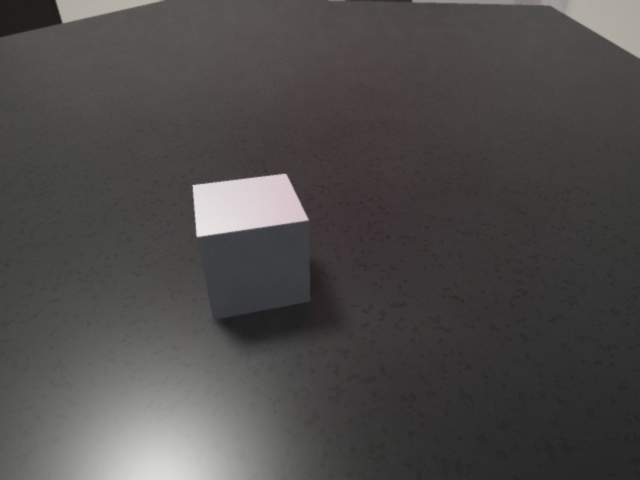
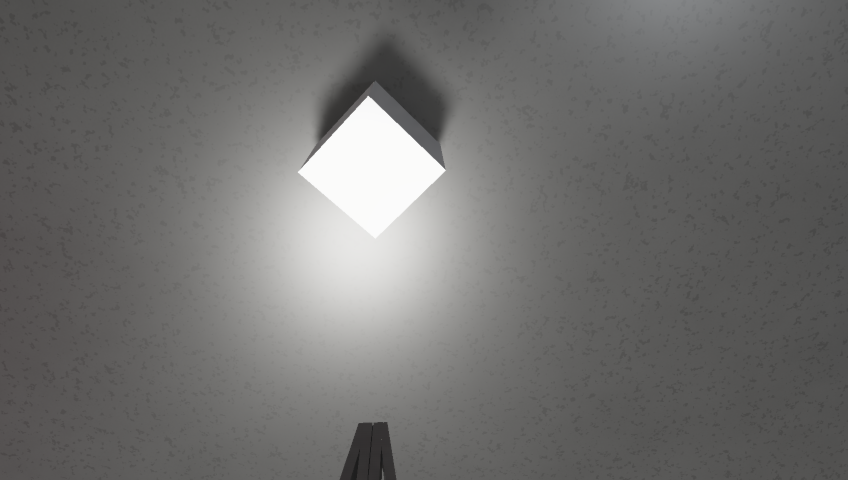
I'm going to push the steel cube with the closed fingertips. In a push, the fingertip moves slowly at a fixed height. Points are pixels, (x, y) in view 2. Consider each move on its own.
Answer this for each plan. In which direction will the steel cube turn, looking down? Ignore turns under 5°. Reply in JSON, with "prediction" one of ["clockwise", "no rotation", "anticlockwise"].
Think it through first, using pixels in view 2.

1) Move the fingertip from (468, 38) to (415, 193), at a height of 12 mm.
Center of mass: (375, 157)
Looking along the push, its line passes 21 mm left of the center of mass.
Pushing on the left turns it clockwise.
Answer: {"prediction": "clockwise"}

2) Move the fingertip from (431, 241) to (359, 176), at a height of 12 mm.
Center of mass: (375, 157)
Looking along the push, its line passes 13 mm left of the center of mass.
Pushing on the left turns it clockwise.
Answer: {"prediction": "clockwise"}

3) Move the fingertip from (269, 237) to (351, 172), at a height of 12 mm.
Center of mass: (375, 157)
The line of the push goes through the center of mass.
That leaves almost no lever to turn it.
Answer: {"prediction": "no rotation"}
